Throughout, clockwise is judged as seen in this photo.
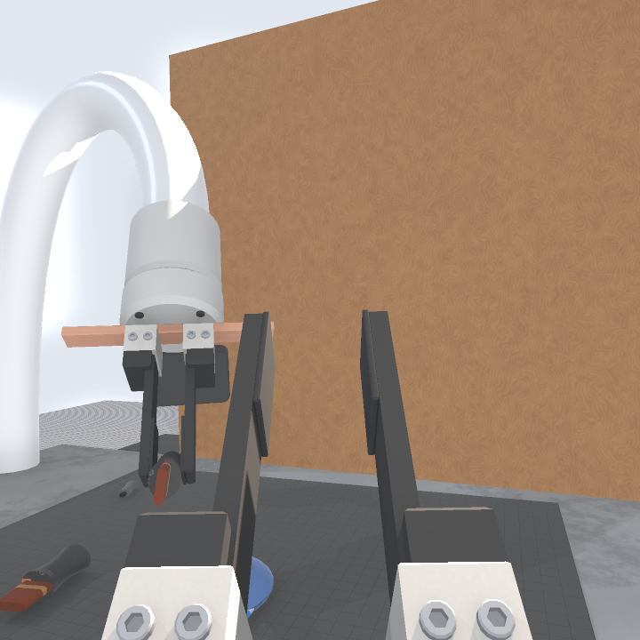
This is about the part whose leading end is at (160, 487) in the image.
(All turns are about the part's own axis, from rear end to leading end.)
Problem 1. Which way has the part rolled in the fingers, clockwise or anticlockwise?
clockwise

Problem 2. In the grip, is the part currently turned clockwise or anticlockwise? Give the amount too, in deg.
clockwise, 9°
